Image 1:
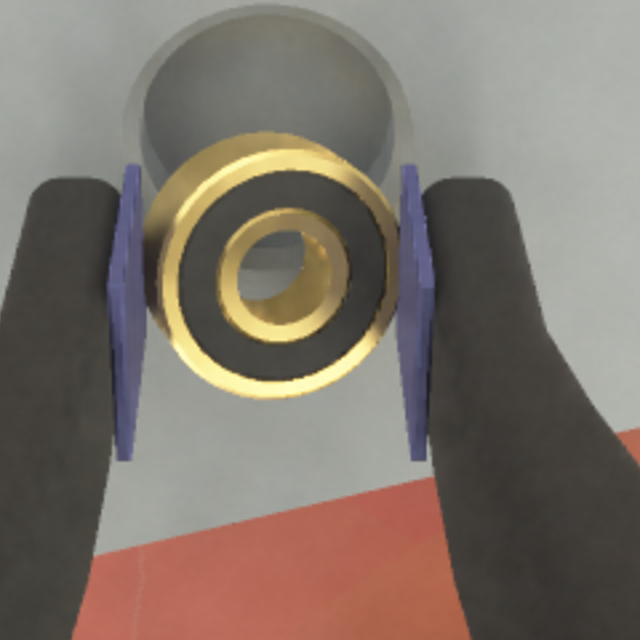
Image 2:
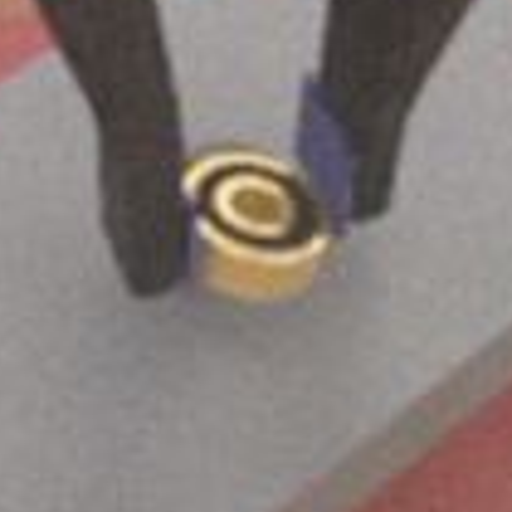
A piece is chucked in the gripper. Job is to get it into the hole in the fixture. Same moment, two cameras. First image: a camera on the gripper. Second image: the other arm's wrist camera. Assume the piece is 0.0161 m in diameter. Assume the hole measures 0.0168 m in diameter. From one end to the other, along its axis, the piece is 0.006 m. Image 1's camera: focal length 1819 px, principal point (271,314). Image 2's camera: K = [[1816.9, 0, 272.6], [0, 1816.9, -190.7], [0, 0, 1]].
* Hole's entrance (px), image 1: (267,142)
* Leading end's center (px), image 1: (259,254)
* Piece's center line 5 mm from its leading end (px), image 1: (282,275)
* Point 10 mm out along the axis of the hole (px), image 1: (267,212)
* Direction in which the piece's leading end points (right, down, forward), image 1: [-0.28, -0.29, 0.91]
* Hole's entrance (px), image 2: (225,215)
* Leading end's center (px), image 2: (244,244)
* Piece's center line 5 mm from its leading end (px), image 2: (254,208)
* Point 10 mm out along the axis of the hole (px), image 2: (229,166)
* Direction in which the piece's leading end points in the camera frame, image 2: [-0.23, 0.85, 0.47]
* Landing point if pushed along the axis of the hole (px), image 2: (242,263)
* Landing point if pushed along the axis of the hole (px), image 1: (260,225)

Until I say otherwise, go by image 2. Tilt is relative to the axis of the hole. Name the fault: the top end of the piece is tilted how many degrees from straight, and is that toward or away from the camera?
18 degrees away from the camera

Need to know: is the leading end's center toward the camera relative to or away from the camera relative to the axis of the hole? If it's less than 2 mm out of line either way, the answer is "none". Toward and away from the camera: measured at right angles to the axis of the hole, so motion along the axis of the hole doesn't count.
Toward

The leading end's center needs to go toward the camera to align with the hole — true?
No
